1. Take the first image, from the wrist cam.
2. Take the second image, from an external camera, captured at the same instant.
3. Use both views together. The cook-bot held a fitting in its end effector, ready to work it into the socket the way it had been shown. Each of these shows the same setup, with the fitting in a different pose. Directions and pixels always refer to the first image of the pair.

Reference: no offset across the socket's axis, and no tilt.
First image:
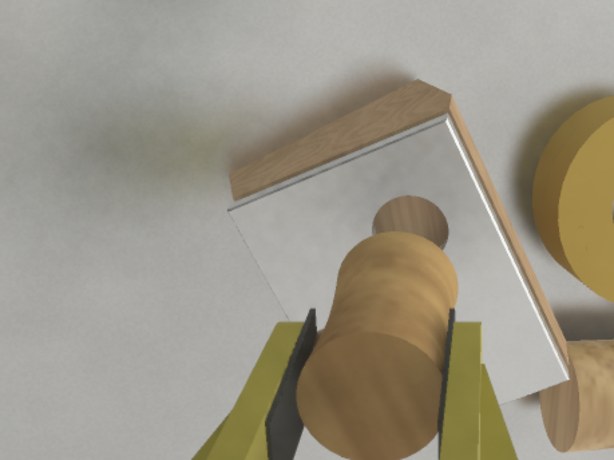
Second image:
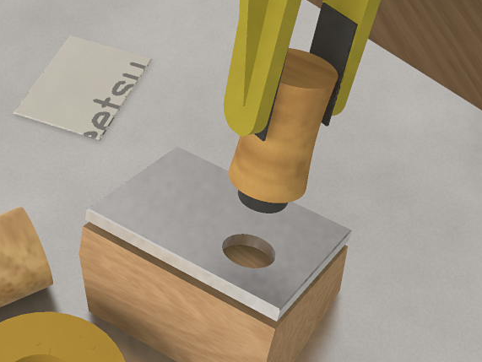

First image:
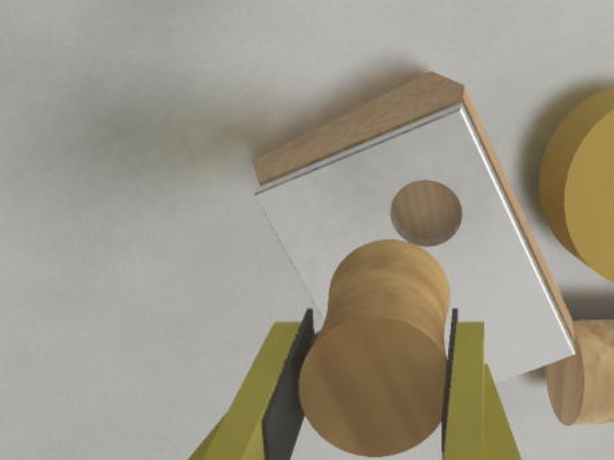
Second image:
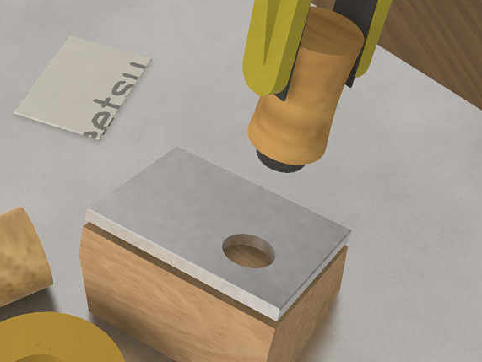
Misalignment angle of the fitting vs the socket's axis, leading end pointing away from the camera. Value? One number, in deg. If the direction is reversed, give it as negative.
+7
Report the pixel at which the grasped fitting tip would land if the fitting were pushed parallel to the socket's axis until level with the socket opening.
[407, 218]
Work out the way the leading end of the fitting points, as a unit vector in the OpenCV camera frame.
[-0.06, -0.20, 0.98]

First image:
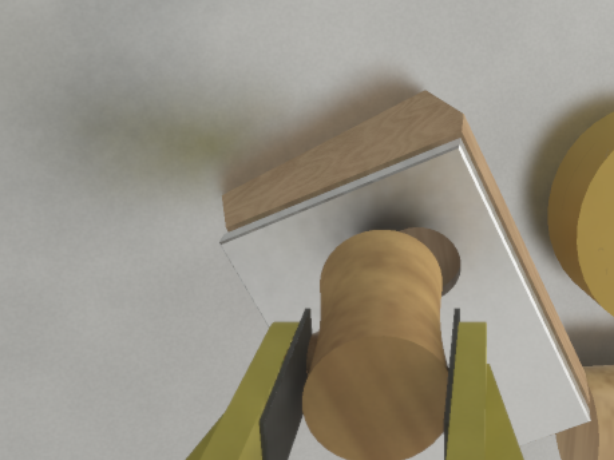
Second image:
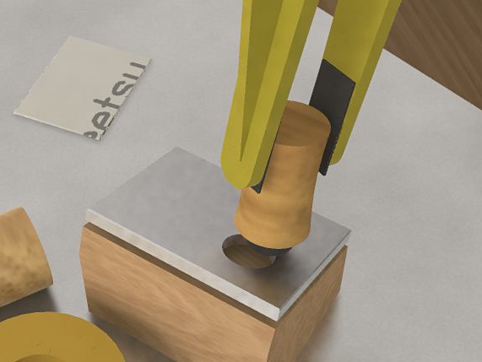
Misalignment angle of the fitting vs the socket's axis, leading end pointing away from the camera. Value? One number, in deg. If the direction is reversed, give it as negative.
+2
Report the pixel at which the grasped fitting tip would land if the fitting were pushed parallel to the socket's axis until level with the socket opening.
[383, 263]
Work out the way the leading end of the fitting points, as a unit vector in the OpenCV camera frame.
[-0.11, -0.33, 0.94]

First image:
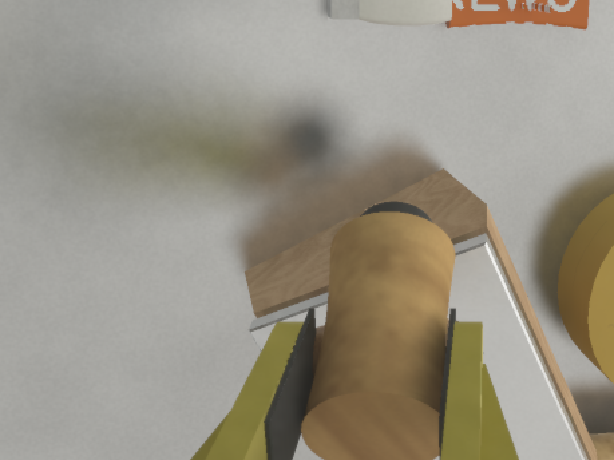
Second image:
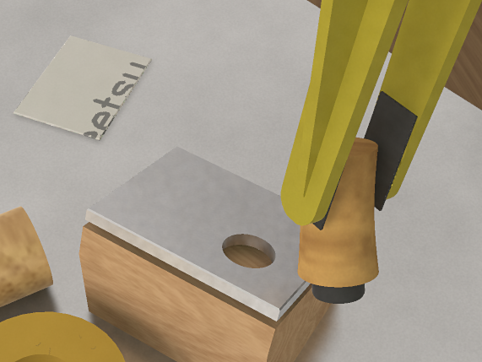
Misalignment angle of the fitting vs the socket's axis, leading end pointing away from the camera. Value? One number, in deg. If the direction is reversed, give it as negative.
-21
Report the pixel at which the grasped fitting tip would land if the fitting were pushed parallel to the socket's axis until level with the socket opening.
[397, 219]
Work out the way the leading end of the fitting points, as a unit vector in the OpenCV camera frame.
[-0.02, -0.65, 0.76]

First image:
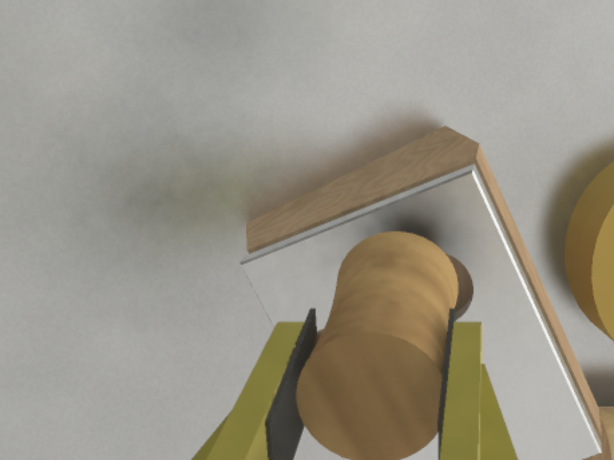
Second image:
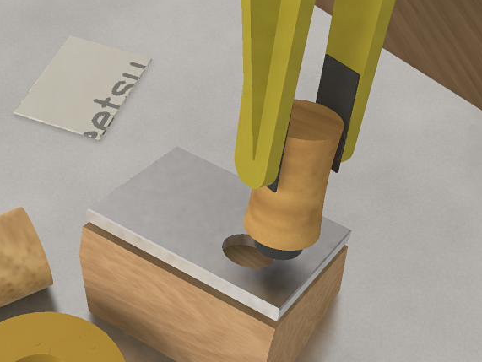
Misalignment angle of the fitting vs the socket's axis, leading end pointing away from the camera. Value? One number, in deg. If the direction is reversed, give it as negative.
-2
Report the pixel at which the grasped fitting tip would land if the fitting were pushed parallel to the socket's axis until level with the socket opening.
[404, 261]
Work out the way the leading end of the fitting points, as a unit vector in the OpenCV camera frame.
[0.00, -0.30, 0.95]
